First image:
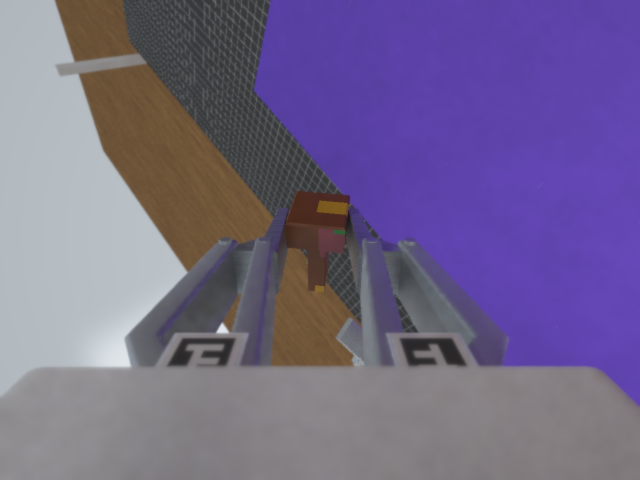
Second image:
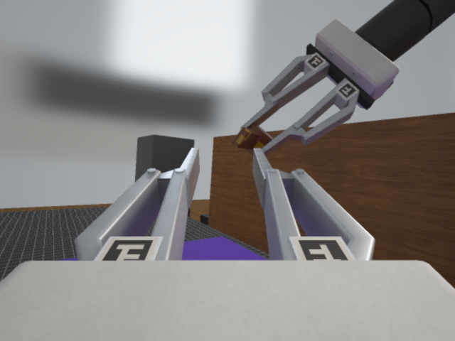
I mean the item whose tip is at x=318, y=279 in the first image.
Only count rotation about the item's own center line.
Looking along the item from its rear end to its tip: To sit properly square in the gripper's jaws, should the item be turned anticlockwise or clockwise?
anticlockwise
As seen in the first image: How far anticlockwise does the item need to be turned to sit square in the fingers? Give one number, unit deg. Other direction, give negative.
8
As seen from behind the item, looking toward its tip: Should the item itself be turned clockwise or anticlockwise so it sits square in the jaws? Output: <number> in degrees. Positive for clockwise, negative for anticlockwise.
-8
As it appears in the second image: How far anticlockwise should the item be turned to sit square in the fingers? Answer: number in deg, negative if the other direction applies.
-8
